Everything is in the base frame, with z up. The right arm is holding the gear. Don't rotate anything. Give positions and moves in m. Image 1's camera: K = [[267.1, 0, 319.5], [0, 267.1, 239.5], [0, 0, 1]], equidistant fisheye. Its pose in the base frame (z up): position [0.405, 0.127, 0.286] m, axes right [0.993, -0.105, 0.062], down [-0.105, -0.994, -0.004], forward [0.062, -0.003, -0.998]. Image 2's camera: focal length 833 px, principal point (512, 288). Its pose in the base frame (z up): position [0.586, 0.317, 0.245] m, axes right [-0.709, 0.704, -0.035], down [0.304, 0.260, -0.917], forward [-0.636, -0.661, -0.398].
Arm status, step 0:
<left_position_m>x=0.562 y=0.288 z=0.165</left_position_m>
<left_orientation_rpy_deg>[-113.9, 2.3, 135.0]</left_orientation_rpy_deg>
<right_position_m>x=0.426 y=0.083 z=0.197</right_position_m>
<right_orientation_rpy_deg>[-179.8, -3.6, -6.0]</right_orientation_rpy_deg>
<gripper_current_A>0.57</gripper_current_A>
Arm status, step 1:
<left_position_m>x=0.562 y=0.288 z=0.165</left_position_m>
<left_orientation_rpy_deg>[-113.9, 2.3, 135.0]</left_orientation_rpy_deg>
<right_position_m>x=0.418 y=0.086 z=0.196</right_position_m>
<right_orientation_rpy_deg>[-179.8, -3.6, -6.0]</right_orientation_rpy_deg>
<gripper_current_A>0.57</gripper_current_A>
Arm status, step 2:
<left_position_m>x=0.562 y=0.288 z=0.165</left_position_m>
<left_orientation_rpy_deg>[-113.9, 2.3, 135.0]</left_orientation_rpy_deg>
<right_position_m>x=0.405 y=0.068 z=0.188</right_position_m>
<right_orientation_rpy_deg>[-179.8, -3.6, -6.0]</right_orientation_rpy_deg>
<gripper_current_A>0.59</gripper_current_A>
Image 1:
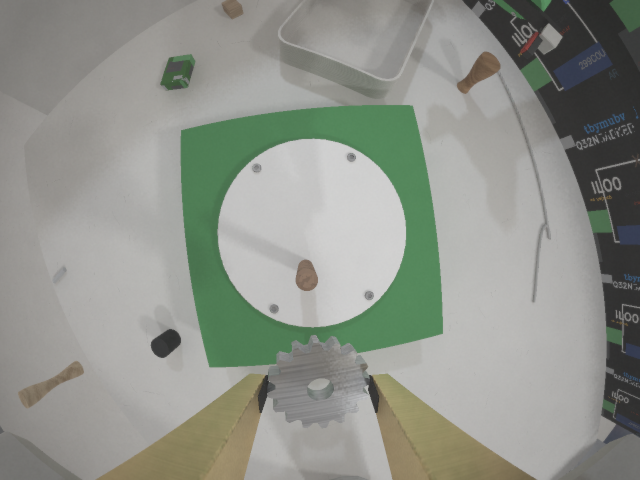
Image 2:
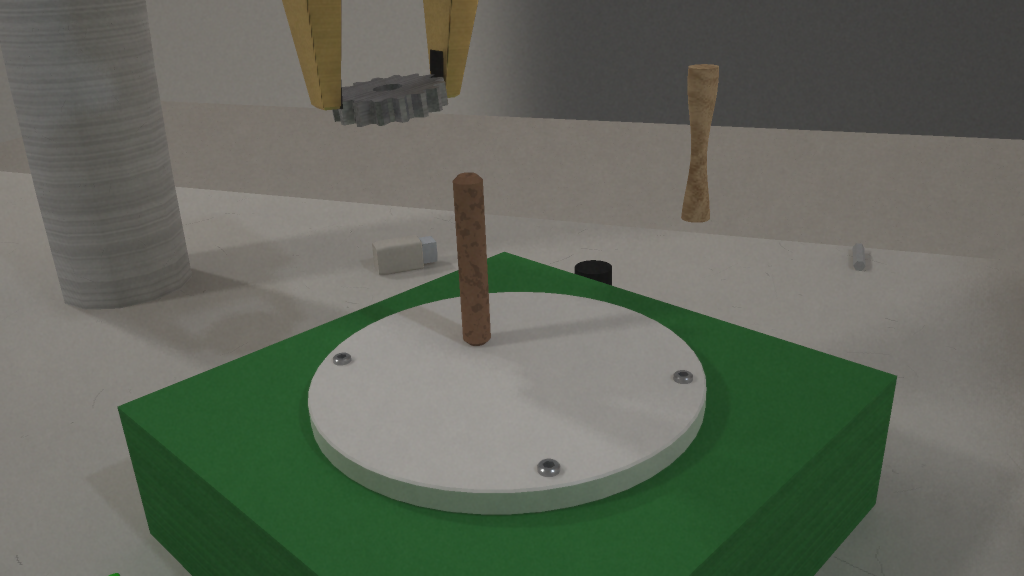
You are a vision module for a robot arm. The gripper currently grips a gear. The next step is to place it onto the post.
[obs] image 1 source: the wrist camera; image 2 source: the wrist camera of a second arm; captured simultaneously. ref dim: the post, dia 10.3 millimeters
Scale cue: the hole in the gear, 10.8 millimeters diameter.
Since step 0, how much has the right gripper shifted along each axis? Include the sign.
x=-0.021 y=-0.015 z=-0.009
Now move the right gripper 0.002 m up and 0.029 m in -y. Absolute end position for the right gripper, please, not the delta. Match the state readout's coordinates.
x=0.405 y=0.039 z=0.190
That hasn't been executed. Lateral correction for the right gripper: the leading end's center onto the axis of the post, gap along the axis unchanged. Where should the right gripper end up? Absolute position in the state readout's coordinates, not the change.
x=0.405 y=0.109 z=0.188
